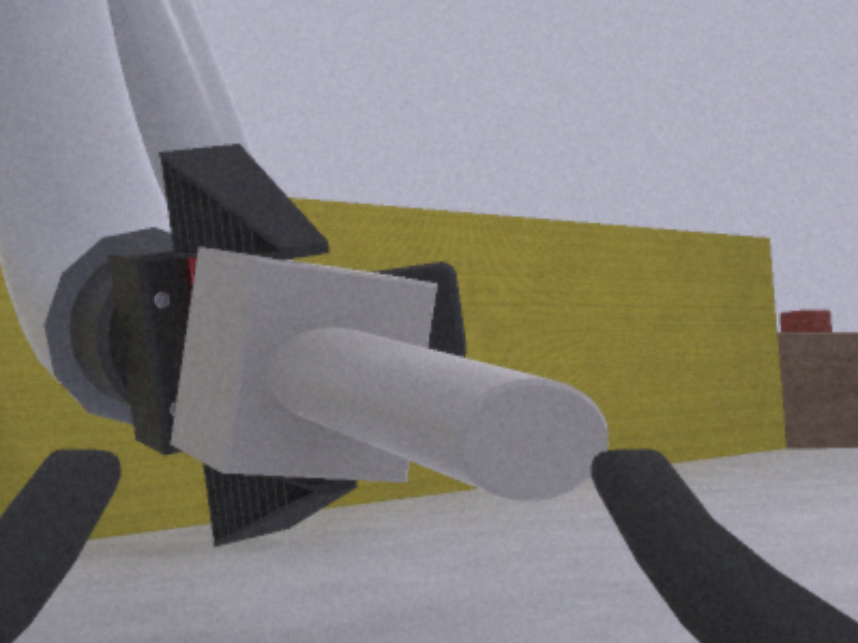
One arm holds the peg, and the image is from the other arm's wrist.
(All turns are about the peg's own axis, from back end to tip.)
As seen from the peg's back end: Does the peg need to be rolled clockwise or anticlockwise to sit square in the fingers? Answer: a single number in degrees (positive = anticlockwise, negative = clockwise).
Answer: -16

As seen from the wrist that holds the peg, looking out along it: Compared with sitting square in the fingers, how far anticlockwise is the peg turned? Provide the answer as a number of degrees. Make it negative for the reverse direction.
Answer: 16

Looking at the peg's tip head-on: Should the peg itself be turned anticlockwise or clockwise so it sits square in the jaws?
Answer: Anticlockwise

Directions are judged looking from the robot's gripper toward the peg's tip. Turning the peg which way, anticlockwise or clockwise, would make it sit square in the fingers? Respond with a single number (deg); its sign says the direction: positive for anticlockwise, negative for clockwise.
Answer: -16
